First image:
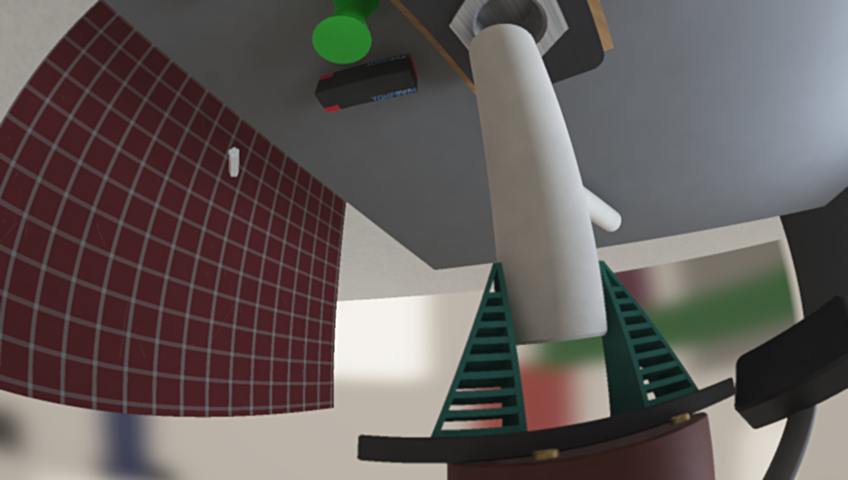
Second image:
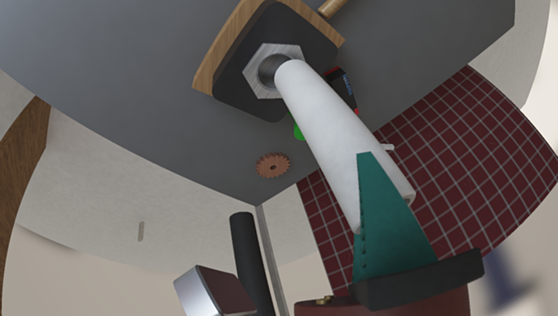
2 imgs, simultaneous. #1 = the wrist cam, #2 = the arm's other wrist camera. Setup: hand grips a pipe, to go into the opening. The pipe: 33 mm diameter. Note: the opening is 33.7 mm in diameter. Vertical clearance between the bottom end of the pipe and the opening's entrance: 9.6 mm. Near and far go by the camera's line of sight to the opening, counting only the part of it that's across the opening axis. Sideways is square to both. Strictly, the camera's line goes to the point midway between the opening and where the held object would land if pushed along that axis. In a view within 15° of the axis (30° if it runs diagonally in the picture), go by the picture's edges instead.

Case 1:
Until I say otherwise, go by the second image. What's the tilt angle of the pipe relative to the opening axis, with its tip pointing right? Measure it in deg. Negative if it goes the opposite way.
-3
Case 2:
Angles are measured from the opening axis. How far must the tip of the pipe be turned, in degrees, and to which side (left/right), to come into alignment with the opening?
3 degrees, right
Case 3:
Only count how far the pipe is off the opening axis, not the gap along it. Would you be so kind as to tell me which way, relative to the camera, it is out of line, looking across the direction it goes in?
Away from the camera
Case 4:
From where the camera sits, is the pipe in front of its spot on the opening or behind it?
behind
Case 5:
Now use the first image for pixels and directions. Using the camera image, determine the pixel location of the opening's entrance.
(510, 24)
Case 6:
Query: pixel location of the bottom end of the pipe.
(502, 51)
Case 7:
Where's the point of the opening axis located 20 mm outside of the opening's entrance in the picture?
(519, 46)
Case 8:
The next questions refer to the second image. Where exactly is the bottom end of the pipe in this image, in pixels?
(293, 77)
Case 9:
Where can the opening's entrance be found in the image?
(277, 73)
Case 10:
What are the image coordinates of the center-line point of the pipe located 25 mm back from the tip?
(304, 91)
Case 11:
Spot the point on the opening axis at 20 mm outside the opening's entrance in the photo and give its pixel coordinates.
(283, 83)
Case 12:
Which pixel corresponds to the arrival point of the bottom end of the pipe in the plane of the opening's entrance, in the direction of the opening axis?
(290, 72)
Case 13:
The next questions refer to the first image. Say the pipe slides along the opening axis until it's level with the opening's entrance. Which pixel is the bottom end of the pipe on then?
(499, 40)
